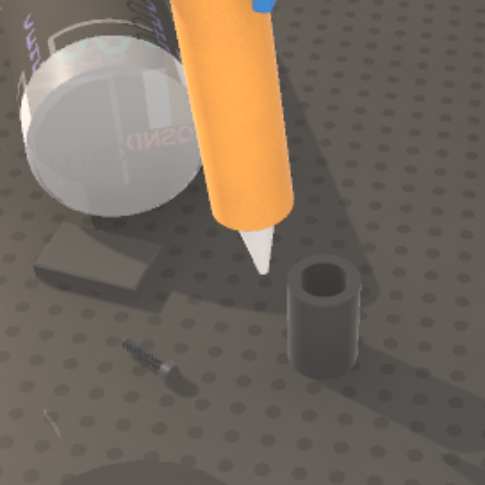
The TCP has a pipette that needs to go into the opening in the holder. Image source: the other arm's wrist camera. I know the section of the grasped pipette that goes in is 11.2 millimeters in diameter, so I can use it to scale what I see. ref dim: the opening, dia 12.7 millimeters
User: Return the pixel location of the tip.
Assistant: (263, 271)
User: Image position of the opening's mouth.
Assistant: (323, 279)
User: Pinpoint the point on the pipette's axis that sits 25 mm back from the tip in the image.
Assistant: (250, 191)
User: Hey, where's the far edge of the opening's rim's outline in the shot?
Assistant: (323, 262)
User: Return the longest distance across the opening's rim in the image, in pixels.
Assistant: 49
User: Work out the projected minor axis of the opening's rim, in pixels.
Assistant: 34
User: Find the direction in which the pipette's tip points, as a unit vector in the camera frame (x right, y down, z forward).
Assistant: [0.08, 0.63, 0.77]
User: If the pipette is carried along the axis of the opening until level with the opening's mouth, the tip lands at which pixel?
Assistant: (264, 291)
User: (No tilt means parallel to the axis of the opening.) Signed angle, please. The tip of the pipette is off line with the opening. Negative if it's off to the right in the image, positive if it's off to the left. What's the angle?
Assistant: -5°
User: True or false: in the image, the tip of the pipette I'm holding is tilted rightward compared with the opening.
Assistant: True
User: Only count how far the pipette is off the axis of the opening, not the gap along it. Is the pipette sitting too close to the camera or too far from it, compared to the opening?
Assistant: Too close
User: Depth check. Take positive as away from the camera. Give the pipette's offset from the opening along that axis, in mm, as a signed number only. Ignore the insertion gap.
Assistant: -4.3
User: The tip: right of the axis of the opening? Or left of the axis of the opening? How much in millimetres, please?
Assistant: 15.3 mm left
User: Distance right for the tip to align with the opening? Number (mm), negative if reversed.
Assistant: 15.3
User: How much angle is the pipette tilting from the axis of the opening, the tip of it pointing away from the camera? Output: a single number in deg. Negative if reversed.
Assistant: -1
